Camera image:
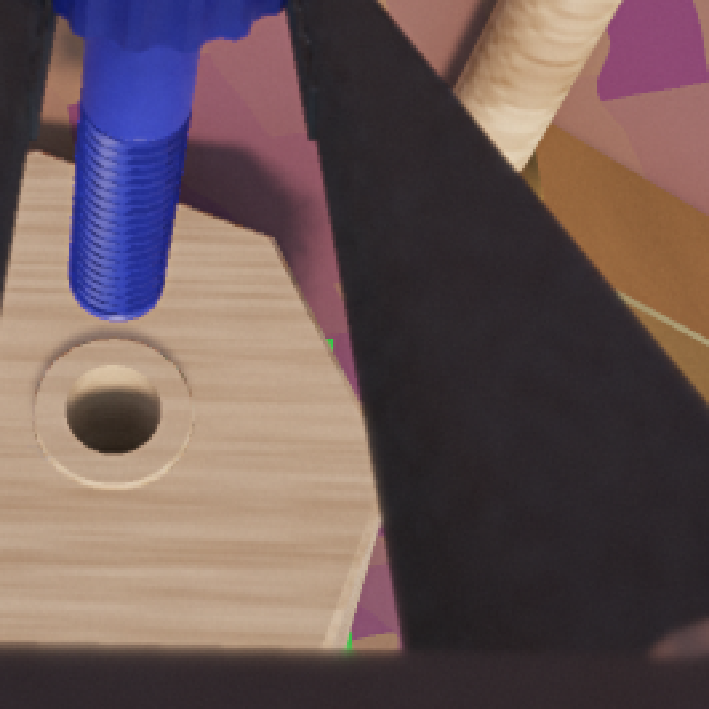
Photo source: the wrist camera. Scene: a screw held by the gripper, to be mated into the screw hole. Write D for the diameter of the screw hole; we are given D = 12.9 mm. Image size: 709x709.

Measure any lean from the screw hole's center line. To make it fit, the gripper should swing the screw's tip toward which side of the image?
Right
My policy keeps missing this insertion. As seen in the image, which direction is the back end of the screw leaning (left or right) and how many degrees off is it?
Right, 3.5 degrees
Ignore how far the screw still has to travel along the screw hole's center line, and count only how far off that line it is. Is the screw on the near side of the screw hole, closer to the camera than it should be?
No
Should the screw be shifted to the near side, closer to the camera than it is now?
Yes
